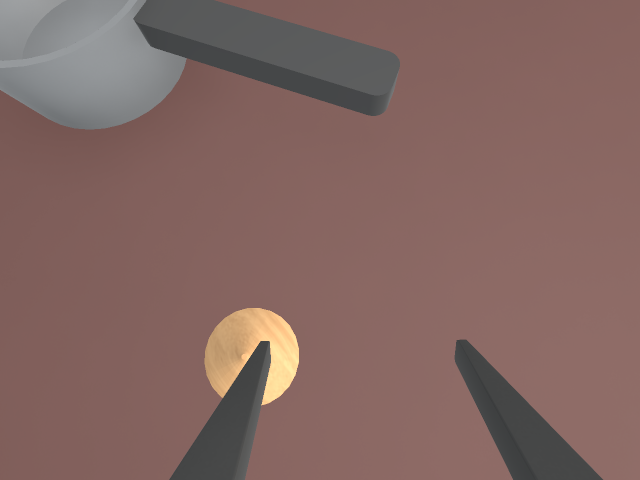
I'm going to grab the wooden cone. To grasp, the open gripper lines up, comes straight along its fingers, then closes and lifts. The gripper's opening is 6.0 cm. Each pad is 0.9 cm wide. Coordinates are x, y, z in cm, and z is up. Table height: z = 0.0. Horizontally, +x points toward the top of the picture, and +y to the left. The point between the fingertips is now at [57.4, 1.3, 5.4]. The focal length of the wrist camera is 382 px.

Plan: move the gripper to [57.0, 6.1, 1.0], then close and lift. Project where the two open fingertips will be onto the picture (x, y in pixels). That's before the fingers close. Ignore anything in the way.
[176, 357] and [312, 356]

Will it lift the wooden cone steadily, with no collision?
No.
